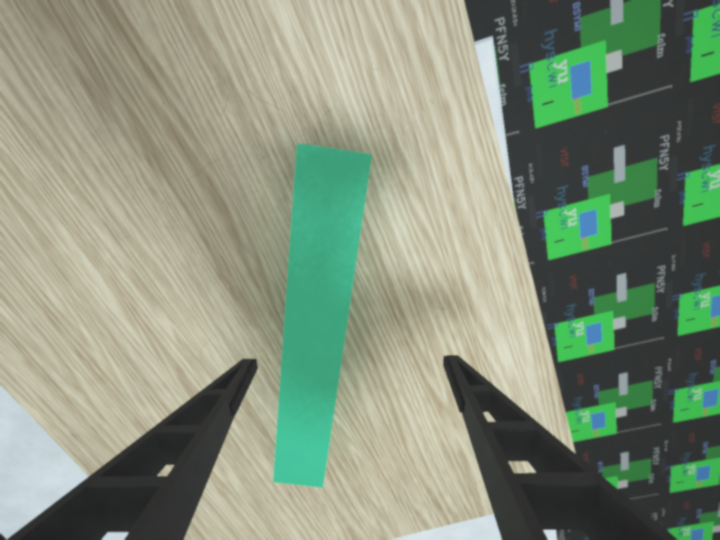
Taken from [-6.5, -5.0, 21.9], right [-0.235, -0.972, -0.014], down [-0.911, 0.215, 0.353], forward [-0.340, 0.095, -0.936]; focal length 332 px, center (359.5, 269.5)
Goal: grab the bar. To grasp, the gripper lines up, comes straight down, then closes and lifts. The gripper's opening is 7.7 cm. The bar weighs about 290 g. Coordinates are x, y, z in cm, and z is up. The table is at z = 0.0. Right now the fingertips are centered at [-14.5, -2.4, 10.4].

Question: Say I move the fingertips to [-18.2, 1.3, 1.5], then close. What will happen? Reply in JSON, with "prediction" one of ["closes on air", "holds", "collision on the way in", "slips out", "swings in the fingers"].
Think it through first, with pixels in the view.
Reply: Open fingertips: [263, 338] and [371, 336]
Their height above the table: 1.5 cm
Way in: clear.
The fingers overlap it by 1.5 cm from their tips.
Width at the pads: 4.1 cm
Once gripped, the pads press on it about 10° from head-on.
Weight: about 290 g
Center of mass: [315, 339], 0.2 cm horizontally from the middle of where it's gripped
The pads can hold that.
Answer: {"prediction": "holds"}

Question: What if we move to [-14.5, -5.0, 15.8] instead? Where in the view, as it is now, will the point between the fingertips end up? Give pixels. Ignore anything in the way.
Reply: [438, 473]

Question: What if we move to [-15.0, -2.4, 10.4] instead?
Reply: [352, 370]
